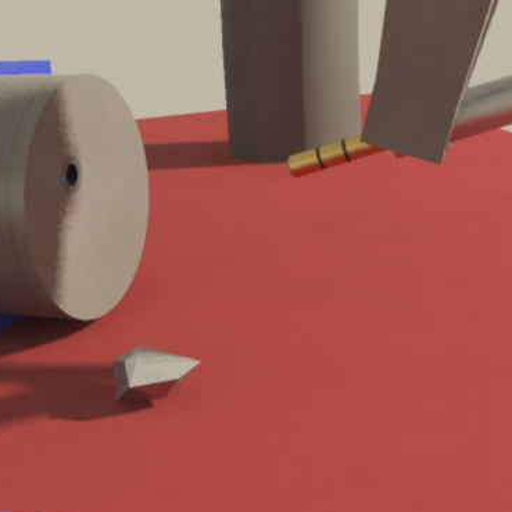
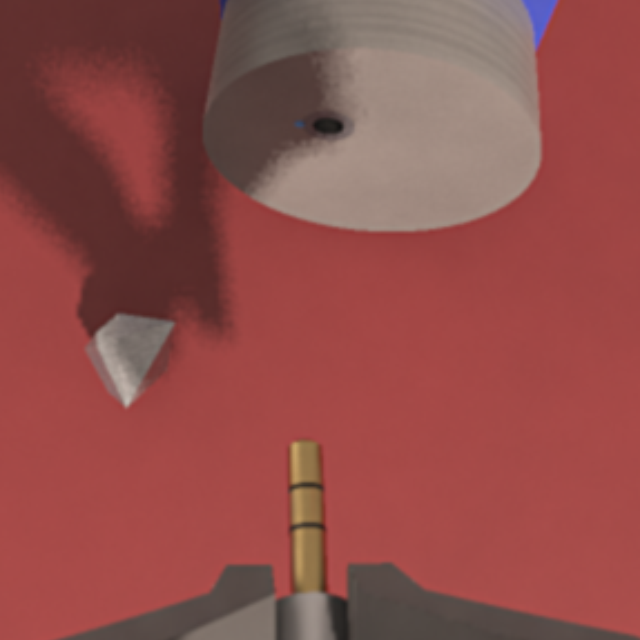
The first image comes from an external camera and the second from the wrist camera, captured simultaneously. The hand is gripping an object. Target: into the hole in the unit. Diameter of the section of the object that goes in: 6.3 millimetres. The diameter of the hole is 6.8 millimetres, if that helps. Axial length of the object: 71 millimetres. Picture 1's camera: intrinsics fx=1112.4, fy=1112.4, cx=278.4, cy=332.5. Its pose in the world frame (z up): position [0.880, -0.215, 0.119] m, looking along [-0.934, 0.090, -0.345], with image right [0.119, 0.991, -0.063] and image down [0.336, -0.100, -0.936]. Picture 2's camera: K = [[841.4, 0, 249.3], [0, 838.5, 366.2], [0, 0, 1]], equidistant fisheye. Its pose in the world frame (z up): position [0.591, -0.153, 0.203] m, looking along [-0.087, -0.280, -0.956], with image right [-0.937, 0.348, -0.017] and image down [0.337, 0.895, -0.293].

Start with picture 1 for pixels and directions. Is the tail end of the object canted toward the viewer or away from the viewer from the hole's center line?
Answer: Away

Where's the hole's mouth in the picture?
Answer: (72, 174)

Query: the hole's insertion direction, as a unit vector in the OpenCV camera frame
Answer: [-0.94, -0.07, 0.35]

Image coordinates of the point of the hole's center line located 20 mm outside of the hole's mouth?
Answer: (131, 175)

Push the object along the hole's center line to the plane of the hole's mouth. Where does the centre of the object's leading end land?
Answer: (73, 164)

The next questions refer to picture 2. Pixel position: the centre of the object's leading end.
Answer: (304, 444)

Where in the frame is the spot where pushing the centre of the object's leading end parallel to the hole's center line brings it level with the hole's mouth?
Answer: (336, 119)

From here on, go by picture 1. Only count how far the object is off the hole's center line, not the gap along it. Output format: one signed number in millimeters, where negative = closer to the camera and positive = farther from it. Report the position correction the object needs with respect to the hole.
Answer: -1

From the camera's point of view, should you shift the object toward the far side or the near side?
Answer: The near side

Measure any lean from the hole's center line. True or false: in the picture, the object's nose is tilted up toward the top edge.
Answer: False

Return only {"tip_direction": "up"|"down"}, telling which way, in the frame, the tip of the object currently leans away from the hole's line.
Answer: {"tip_direction": "down"}

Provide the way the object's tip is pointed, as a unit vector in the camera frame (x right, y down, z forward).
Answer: [-0.92, 0.24, 0.32]

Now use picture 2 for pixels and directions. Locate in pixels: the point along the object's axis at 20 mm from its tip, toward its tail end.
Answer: (308, 548)

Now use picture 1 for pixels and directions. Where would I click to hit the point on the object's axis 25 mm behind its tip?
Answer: (374, 141)

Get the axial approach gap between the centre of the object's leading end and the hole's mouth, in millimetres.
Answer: 70

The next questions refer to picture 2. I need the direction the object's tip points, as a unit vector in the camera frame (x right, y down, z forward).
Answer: [0.00, -0.84, 0.55]

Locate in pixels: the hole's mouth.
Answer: (328, 126)

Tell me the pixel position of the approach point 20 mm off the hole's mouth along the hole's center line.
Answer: (320, 207)

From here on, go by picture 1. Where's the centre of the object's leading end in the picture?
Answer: (290, 167)
